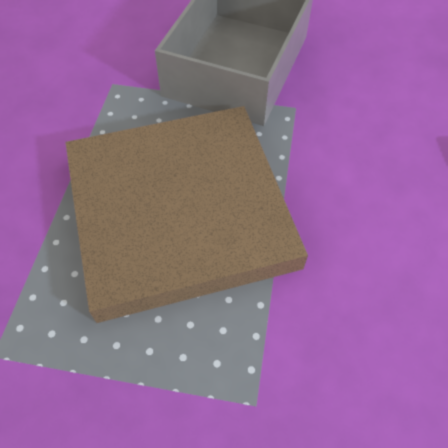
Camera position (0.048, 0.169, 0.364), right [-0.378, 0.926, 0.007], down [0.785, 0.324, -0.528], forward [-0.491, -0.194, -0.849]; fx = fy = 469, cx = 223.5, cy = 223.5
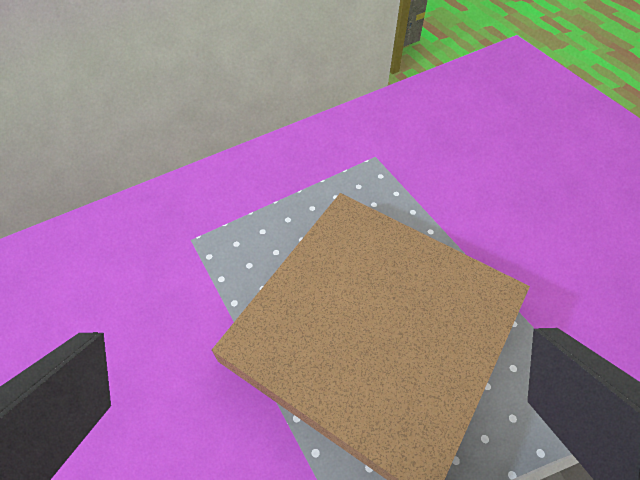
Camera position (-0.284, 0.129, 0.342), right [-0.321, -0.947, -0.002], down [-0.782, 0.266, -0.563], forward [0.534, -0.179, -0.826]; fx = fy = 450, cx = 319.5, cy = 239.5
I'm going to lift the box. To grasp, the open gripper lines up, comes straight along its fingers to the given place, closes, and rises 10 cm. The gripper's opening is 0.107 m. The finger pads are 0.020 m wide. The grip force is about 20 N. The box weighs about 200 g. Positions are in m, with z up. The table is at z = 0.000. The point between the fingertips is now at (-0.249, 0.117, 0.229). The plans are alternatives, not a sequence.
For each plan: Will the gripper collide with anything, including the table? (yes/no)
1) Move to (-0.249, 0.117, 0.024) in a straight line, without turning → yes
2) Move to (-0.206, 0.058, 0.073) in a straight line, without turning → no
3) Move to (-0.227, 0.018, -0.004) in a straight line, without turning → yes
